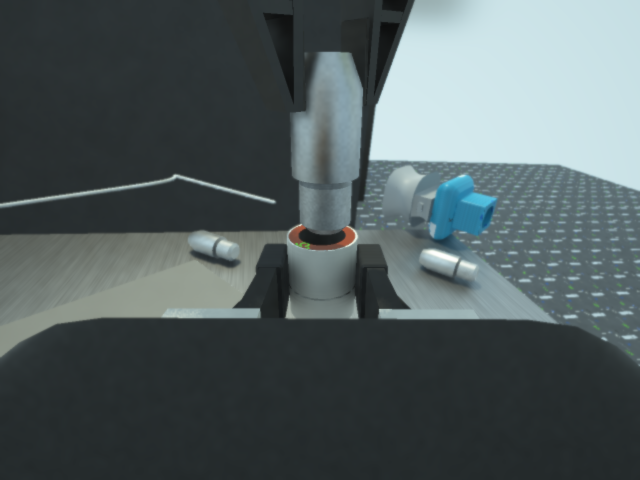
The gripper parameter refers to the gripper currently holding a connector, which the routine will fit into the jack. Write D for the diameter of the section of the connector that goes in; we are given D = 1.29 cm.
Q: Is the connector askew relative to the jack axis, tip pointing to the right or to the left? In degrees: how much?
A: 0 degrees

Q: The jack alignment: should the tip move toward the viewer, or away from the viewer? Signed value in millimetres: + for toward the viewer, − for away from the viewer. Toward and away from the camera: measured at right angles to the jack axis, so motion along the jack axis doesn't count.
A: -8.3

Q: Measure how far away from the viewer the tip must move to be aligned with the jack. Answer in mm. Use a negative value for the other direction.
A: 8.3

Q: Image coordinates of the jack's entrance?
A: (322, 235)

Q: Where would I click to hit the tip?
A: (325, 227)

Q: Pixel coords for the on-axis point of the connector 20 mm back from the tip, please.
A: (325, 149)

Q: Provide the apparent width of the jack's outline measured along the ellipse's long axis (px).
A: 47

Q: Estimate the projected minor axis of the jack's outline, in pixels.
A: 20

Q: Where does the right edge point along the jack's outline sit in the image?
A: (345, 234)

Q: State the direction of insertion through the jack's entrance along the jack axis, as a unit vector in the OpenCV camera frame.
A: [0.01, 0.90, 0.44]

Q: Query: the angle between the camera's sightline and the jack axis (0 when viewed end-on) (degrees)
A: 65

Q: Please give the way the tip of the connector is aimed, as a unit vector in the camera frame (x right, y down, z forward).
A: [0.00, 0.90, 0.43]

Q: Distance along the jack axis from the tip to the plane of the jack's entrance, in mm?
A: 6.0 mm

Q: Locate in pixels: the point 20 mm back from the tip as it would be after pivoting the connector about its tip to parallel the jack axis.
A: (324, 149)
